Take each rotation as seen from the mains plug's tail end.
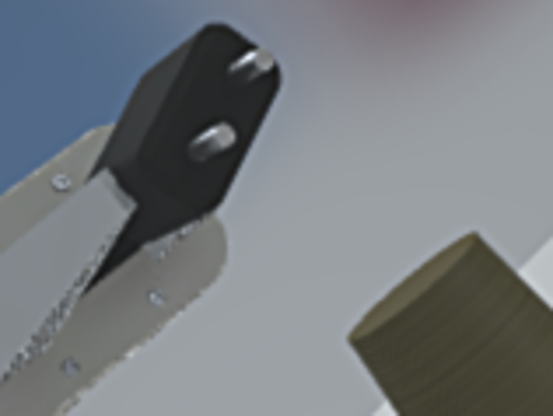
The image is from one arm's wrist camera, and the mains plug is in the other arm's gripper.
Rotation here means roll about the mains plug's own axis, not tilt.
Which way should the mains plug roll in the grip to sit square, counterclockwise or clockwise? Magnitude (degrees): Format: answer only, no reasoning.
23° counterclockwise
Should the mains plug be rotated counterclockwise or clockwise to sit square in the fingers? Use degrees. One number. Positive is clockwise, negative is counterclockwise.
-23
